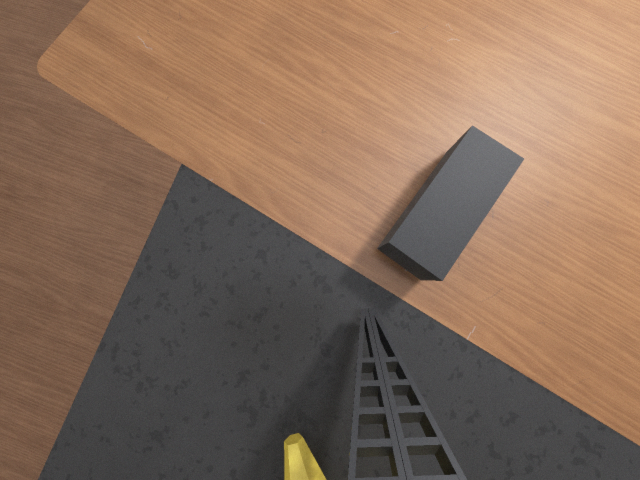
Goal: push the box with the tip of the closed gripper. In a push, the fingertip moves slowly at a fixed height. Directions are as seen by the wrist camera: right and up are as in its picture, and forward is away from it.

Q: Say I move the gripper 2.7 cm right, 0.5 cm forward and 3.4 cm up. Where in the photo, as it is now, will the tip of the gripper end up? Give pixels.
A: (414, 248)

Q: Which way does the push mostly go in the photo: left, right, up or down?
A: up

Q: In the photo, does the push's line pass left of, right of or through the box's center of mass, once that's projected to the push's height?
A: Through it

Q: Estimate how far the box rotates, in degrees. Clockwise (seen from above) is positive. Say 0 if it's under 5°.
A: 0

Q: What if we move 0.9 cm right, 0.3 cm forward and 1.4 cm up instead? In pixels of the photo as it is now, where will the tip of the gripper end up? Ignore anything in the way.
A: (383, 286)
